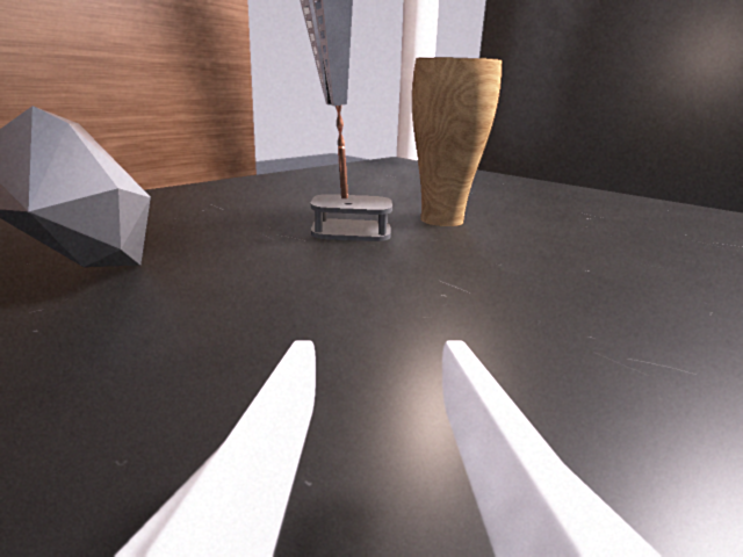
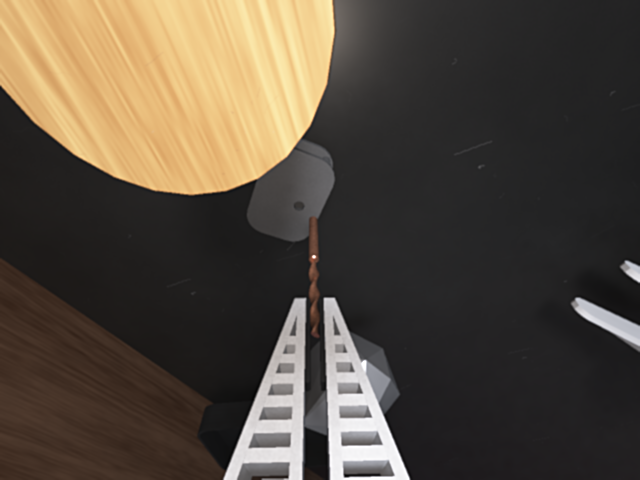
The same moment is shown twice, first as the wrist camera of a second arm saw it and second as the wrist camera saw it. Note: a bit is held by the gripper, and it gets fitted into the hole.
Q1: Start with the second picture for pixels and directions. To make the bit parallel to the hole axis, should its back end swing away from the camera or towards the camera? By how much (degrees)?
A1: towards, 5 degrees
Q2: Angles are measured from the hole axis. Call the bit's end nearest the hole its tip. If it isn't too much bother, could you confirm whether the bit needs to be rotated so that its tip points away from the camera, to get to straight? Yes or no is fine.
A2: Yes
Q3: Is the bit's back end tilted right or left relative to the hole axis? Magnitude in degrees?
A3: right, 1 degree
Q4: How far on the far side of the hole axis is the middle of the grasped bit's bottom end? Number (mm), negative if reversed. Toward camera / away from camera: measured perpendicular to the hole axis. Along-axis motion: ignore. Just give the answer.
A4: 4.1
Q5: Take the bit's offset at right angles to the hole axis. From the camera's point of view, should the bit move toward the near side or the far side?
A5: Toward the near side.
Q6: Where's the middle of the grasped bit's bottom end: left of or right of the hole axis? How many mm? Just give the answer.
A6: right, 7.5 mm
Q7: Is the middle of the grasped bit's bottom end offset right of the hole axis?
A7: yes
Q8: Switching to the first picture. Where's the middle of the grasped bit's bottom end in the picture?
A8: (344, 198)
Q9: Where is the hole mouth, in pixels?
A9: (347, 203)
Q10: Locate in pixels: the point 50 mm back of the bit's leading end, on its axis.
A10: (338, 110)
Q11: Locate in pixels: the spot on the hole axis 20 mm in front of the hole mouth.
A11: (348, 170)
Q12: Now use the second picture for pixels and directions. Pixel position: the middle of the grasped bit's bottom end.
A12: (313, 219)
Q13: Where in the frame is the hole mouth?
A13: (299, 206)
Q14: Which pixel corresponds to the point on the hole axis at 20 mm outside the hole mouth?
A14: (297, 227)
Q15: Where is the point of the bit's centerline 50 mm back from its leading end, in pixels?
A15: (314, 296)
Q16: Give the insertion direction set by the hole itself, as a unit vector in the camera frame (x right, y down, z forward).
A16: [-0.02, -0.58, 0.82]
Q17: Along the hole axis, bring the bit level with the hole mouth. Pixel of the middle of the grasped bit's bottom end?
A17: (313, 214)
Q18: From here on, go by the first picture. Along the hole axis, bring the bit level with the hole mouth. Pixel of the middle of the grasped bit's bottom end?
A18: (344, 206)
